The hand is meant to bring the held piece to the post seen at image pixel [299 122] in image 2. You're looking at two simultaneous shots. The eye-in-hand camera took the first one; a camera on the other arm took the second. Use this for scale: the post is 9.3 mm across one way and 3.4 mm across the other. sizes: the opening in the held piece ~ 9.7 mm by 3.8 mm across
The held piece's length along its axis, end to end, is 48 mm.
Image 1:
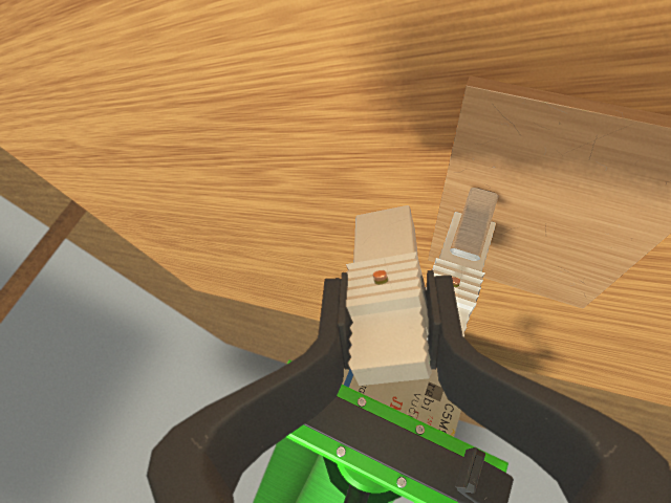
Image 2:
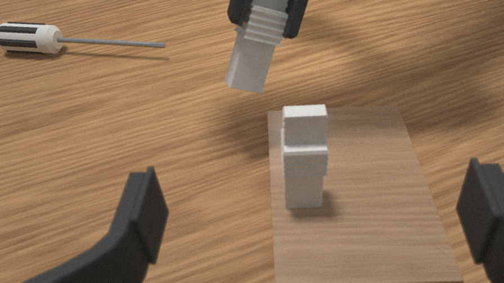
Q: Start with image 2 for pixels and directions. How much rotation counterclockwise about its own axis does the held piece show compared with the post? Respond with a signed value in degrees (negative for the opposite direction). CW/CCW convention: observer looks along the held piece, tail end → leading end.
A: 17
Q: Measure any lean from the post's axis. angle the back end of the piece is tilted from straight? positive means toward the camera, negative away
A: -22°
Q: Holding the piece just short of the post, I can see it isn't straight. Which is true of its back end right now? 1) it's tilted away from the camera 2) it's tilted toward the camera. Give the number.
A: 1
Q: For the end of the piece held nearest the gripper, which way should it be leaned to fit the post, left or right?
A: left
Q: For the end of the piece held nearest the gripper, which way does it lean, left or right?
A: right
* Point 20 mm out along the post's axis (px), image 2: (300, 83)
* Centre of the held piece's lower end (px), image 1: (385, 222)
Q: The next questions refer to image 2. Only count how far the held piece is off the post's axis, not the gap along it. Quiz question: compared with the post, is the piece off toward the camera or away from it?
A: Away from it
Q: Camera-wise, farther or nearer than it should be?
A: Farther
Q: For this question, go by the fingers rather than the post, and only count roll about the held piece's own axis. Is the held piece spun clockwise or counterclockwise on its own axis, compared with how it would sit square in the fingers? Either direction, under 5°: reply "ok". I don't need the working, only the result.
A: Counterclockwise
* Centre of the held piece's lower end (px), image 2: (242, 87)
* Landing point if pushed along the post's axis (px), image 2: (243, 99)
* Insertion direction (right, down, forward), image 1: [0.38, -0.83, 0.40]
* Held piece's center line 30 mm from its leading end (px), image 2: (262, 19)
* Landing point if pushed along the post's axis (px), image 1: (393, 203)
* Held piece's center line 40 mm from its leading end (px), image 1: (389, 340)
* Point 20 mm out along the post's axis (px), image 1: (445, 315)
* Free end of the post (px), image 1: (464, 256)
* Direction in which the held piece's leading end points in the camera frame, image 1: [0.06, -0.67, 0.74]
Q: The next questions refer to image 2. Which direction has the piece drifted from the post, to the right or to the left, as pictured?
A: It has drifted to the left.
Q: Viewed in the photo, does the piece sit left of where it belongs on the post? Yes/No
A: Yes
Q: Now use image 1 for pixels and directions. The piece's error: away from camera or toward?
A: Toward the camera.
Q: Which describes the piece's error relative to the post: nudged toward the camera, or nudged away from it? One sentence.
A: It's nudged toward the camera.
